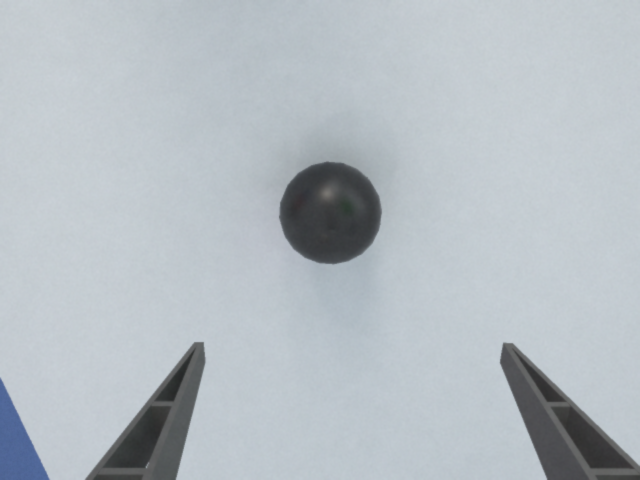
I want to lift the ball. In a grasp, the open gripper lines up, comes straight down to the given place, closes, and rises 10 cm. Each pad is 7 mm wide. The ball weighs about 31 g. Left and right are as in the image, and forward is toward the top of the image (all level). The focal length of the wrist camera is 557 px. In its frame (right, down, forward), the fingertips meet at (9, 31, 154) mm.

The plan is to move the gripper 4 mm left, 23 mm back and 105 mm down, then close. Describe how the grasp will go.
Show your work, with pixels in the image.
Open fingertips: (243, 258) and (419, 259)
Their height above the table: 26 mm
Way in: clear.
The fingers overlap it by 11 mm from their tips.
They only catch its edge, so the first finger pushes it aside.
Answer: A finger catches its edge, and pushes it aside.

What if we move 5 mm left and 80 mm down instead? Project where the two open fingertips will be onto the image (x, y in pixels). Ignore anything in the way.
(228, 234) and (429, 234)

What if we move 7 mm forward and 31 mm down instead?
(220, 277) and (475, 278)
